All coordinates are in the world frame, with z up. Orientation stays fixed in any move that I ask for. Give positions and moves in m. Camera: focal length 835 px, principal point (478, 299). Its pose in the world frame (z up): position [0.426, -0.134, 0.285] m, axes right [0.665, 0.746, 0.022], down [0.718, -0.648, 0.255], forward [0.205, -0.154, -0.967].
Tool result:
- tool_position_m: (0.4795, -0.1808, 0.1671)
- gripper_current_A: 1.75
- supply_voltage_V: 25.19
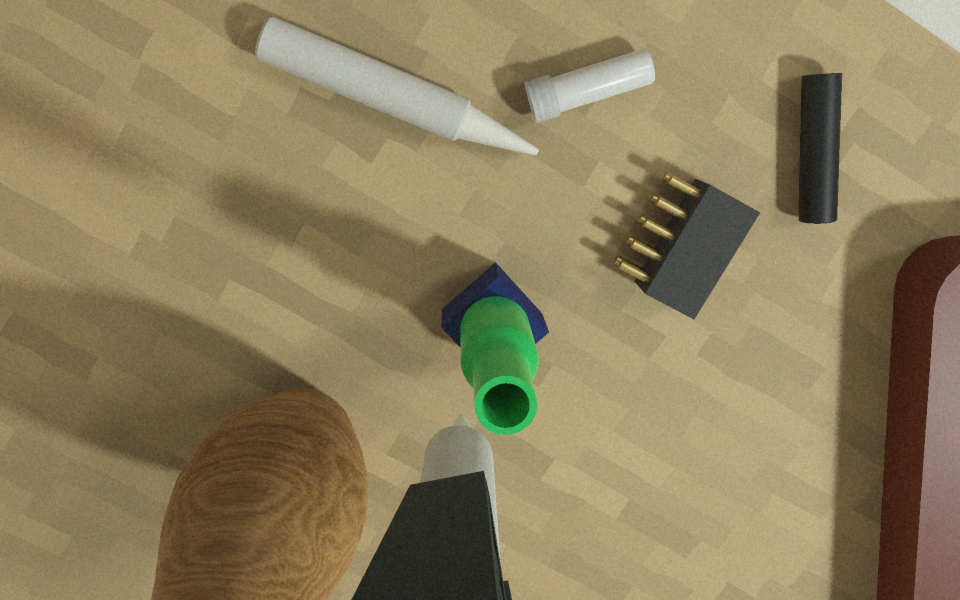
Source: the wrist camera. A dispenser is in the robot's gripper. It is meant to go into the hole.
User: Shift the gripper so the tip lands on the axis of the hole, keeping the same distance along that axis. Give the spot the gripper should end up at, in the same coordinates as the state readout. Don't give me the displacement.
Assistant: (0.4872, -0.1724, 0.1671)
